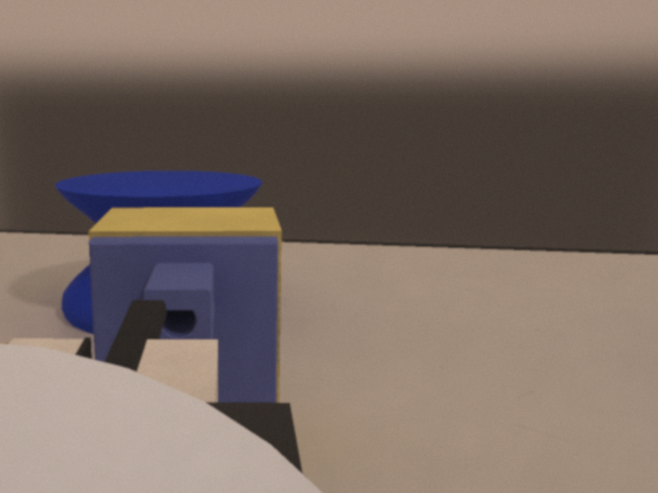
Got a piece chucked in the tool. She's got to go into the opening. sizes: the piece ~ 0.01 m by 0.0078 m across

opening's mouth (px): [178, 320]
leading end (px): [148, 310]
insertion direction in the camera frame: [0.00, -0.24, 0.97]
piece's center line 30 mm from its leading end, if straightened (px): [133, 350]
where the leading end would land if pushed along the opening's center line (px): [152, 299]

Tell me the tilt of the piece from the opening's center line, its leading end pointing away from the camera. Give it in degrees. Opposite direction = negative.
-0.8

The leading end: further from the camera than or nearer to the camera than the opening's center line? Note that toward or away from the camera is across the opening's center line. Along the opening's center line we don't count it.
nearer

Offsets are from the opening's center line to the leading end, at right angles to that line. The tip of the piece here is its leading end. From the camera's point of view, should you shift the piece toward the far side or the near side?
The far side

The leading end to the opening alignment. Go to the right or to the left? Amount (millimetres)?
right, 8.7 mm
